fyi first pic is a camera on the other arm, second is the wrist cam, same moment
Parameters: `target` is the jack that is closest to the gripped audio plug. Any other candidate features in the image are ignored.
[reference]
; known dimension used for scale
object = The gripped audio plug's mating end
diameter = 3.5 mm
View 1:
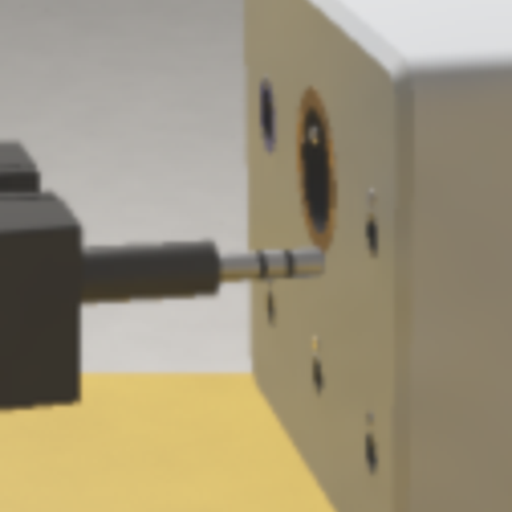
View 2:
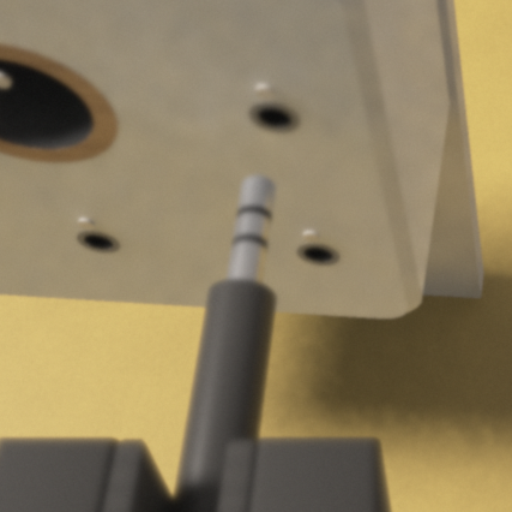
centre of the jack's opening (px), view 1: [372, 235]
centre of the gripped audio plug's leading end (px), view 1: [322, 262]
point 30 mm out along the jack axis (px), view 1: [129, 253]
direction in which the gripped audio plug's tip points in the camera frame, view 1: [0.93, -0.12, 0.36]
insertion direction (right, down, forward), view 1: [0.96, -0.12, 0.26]
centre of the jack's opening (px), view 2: [274, 117]
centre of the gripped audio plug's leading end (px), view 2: [259, 181]
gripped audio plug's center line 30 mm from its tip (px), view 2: [219, 450]
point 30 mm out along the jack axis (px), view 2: [210, 379]
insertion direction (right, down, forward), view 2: [0.09, -0.80, 0.59]
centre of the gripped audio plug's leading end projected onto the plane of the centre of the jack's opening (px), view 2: [271, 135]
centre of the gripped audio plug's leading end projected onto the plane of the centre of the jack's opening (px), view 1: [370, 258]

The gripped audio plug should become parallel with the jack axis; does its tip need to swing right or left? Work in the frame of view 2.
right

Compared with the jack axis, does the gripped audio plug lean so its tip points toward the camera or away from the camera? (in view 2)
away

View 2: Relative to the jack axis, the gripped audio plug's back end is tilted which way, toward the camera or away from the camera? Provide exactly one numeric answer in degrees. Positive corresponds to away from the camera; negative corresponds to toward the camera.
-4

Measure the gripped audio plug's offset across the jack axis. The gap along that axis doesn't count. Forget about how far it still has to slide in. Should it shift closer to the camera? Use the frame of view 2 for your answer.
Yes

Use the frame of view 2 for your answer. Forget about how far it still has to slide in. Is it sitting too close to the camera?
No

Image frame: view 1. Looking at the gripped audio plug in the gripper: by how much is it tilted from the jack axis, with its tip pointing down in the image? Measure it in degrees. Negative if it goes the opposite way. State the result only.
1
